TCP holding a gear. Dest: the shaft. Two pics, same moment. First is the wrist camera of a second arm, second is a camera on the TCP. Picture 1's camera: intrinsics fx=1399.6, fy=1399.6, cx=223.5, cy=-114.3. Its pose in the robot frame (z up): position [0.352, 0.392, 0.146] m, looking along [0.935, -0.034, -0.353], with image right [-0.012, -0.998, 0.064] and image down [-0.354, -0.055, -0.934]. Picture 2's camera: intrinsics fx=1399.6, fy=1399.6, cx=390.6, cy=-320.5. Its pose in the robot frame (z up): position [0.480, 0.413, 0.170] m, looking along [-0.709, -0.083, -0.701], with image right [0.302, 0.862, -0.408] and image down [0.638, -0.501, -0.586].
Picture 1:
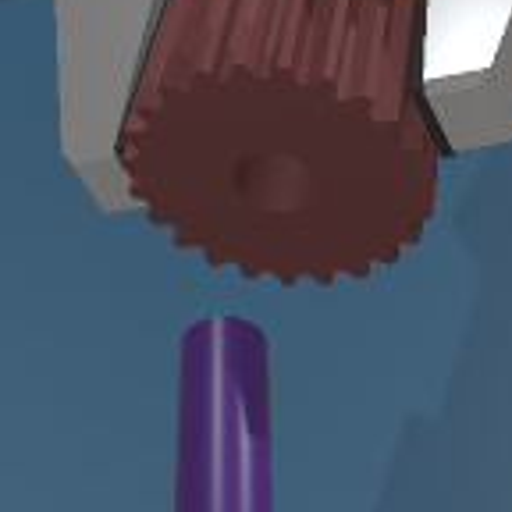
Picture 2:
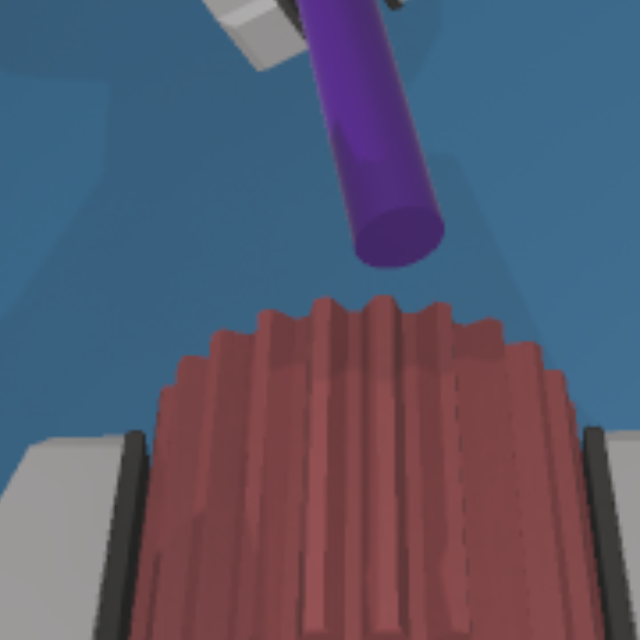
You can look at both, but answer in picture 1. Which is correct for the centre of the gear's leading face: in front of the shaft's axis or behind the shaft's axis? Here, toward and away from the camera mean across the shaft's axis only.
In front
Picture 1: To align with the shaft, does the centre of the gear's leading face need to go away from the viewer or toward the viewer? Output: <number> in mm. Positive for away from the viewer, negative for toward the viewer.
3.5
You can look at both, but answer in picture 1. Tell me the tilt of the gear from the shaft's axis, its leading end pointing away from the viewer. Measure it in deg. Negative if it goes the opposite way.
4
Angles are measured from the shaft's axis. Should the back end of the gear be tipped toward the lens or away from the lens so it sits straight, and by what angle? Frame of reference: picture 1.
Away from the lens, 4°
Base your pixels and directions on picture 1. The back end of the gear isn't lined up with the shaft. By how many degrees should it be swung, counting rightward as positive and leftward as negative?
-11°
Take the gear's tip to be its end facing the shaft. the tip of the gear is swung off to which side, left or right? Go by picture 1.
left
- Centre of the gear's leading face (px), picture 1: (275, 182)
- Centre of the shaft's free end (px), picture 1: (223, 347)
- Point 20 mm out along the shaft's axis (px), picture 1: (223, 157)
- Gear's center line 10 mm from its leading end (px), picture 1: (293, 94)
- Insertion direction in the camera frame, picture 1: [0.00, 0.52, -0.85]
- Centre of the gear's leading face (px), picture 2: (366, 422)
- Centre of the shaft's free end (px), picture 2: (399, 238)
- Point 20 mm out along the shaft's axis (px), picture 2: (477, 529)
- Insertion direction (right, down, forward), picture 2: [-0.22, -0.51, 0.83]
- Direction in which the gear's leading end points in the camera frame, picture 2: [-0.02, -0.53, 0.85]
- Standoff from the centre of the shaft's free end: 13.3 mm
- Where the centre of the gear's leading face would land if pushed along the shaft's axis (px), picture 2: (326, 237)
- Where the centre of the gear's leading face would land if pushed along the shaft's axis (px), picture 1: (280, 313)
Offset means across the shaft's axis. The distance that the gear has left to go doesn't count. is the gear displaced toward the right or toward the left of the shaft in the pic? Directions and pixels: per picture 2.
toward the left
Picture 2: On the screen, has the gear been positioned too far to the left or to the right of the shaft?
It has been positioned too far to the left.
